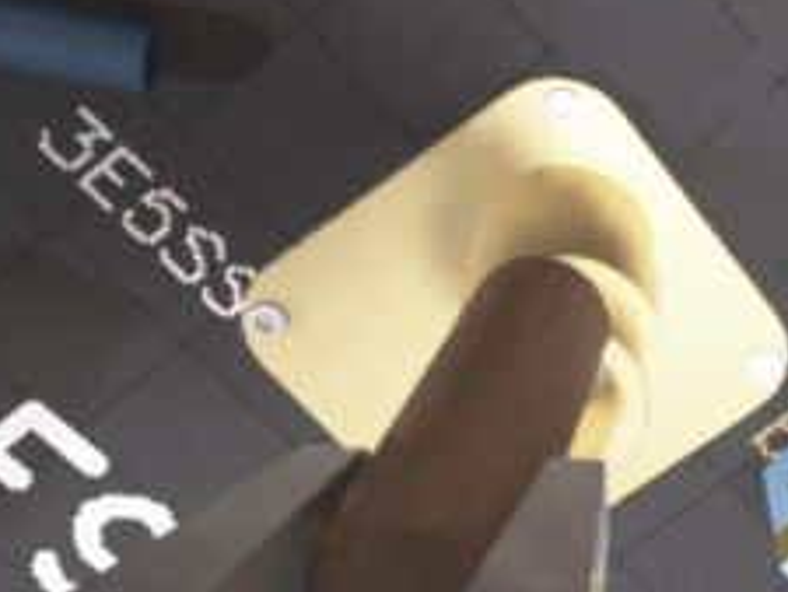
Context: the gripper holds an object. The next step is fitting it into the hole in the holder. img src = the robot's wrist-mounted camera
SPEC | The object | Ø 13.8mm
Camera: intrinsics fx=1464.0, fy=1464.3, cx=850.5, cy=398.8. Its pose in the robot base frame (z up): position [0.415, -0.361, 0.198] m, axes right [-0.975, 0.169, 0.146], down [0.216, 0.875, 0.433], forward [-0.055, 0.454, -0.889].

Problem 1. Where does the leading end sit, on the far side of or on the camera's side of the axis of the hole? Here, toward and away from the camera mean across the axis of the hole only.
camera's side
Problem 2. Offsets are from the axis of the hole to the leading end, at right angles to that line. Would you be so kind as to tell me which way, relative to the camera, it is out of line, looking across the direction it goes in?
Toward the camera
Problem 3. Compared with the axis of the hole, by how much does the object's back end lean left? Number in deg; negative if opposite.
+7
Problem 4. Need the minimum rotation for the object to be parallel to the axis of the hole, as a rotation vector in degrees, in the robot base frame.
[-3, -7, 0]
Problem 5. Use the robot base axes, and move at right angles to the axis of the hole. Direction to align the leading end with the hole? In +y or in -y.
+y
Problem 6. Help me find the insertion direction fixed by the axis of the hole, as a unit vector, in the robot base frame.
[0.00, 0.00, -1.00]
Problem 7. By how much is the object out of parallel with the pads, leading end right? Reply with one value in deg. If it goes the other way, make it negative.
-1
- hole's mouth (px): [553, 407]
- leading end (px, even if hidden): [542, 317]
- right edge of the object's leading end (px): [599, 325]
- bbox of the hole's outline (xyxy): [487, 348, 619, 464]
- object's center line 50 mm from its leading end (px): [417, 576]
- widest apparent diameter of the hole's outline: 131 px
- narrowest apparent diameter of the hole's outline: 115 px
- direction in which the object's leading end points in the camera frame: [-0.02, -0.40, 0.92]
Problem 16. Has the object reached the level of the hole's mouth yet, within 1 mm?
no
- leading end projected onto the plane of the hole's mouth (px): [546, 285]
